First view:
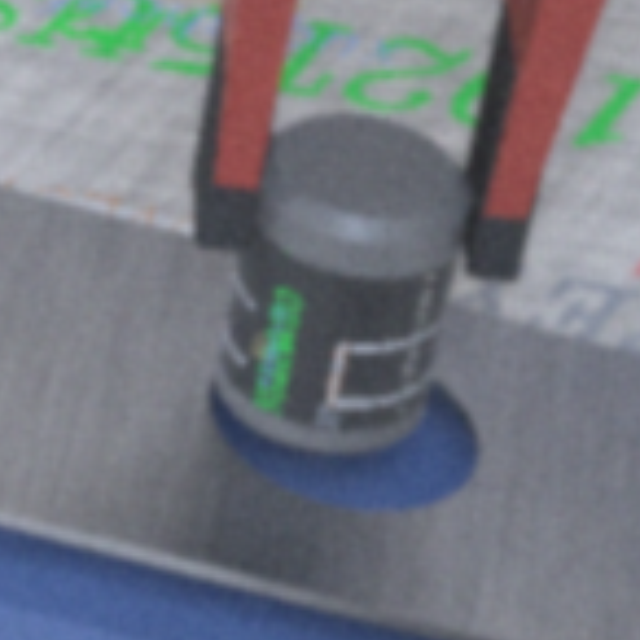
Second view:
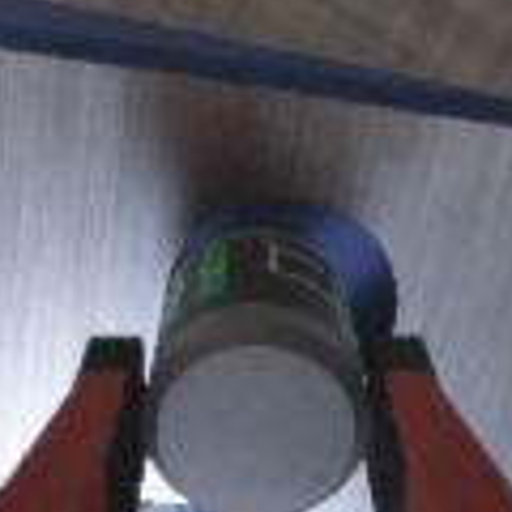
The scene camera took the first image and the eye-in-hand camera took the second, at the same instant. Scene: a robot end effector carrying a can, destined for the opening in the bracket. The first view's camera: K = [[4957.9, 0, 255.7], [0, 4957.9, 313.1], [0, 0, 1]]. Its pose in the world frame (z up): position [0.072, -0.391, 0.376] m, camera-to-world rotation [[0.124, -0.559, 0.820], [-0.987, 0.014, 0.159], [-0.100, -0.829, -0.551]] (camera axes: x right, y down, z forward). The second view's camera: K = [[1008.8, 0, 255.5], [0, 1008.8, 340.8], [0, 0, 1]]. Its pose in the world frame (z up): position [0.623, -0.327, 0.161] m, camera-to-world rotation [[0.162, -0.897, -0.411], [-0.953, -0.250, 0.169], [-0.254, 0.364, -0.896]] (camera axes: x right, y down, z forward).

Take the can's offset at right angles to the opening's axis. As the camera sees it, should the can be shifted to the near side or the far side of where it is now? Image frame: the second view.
the far side
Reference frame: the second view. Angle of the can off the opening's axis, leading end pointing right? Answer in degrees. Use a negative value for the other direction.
+3.8
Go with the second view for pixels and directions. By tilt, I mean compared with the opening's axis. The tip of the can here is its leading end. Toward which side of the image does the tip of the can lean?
Right
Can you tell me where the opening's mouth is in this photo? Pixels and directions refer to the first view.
(344, 421)
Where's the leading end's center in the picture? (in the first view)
(317, 398)
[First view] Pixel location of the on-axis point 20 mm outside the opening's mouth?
(383, 293)
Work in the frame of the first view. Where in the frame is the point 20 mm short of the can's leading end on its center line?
(345, 268)
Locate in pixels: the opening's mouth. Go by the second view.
(281, 310)
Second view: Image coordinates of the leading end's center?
(256, 311)
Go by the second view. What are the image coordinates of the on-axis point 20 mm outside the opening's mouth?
(295, 372)
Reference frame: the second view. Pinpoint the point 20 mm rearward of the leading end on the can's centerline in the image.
(256, 374)
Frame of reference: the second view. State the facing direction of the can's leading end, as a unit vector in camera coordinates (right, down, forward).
[0.00, -0.42, 0.91]
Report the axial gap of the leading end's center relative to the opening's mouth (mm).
2.1
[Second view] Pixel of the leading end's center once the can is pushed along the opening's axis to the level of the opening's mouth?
(255, 305)
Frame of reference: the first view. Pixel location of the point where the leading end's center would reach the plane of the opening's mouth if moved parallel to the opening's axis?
(313, 412)
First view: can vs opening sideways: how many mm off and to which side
4.0 mm, left
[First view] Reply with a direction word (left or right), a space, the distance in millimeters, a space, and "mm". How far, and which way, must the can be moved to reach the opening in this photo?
right 4.0 mm
